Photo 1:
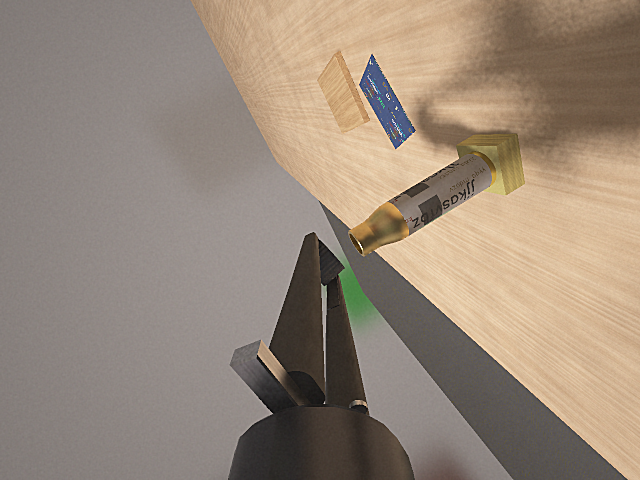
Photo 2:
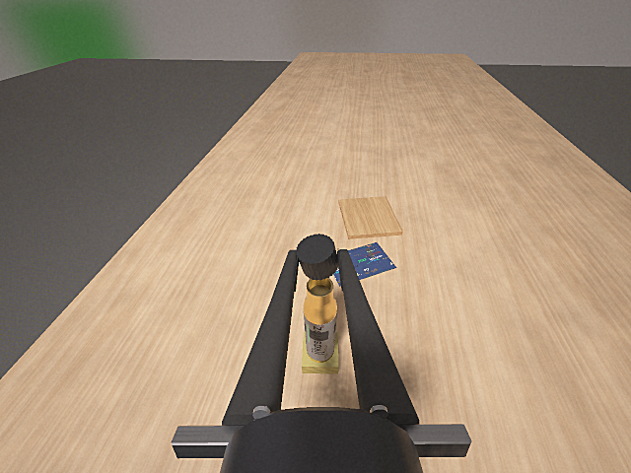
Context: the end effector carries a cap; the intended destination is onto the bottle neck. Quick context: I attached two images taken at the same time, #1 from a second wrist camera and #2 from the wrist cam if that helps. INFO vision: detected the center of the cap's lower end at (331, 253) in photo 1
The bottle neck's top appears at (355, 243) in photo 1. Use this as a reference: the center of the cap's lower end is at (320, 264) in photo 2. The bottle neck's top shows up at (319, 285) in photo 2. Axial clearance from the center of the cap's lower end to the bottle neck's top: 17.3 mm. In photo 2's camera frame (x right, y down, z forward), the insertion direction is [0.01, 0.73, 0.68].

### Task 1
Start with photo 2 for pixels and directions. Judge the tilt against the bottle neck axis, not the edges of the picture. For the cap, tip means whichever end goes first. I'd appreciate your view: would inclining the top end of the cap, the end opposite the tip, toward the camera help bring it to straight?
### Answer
No

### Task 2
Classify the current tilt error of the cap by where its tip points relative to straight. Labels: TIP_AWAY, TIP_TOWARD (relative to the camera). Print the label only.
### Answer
TIP_AWAY

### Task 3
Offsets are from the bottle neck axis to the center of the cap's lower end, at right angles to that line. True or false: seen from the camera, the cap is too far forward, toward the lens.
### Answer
False

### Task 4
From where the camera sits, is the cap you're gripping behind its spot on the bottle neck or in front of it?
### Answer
Behind

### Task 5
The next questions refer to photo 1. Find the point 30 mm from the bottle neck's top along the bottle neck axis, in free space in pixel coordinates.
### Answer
(318, 266)

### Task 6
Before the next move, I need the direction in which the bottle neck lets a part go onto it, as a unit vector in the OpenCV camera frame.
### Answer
[0.86, -0.51, 0.08]

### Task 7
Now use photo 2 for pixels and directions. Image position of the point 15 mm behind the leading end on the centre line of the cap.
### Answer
(316, 251)

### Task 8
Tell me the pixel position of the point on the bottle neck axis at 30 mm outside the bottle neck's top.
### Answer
(319, 258)

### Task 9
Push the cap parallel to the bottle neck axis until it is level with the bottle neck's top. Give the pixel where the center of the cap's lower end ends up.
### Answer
(320, 279)

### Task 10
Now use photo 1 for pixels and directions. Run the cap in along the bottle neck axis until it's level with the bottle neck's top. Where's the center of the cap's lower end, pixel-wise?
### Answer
(352, 241)

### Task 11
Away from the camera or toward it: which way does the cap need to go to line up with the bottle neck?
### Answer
toward
